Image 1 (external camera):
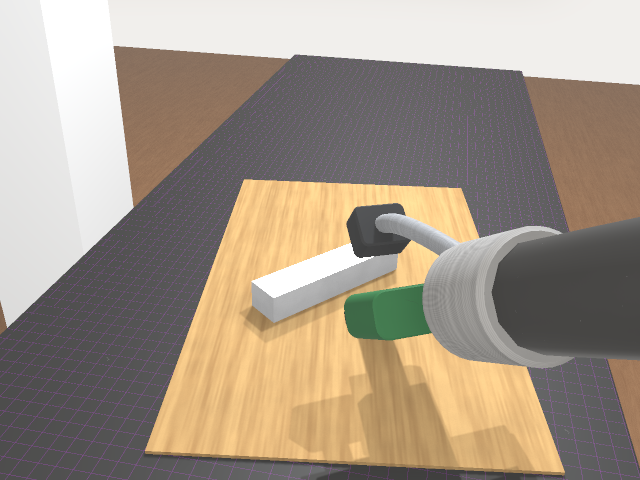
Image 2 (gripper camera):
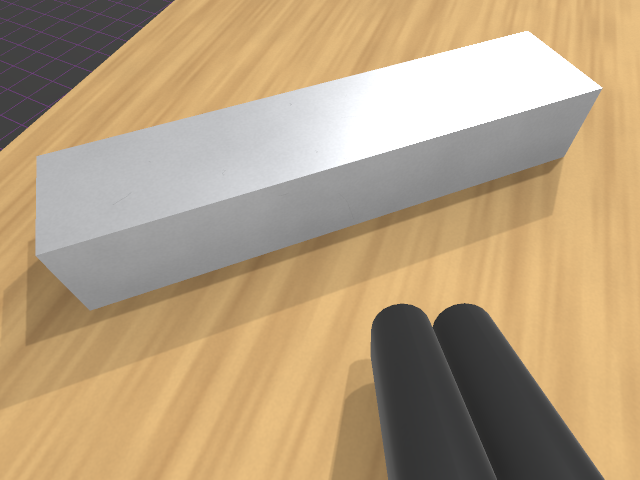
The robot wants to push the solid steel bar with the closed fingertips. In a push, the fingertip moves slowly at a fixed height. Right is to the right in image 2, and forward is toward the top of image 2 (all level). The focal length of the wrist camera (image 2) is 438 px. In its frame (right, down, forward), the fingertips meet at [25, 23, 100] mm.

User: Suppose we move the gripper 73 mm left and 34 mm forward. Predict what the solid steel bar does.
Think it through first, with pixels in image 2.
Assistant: The push goes from [429, 341] to [148, 228].
In image 2, it goes mostly left.
The center of mass is at [331, 156]. Projected to the push's height, it's at [331, 167].
The push's line passes below the center of mass.
Pushing left, below the center of mass, turns it clockwise.
Answer: It slides, and turns clockwise by about 15° (seen from above).
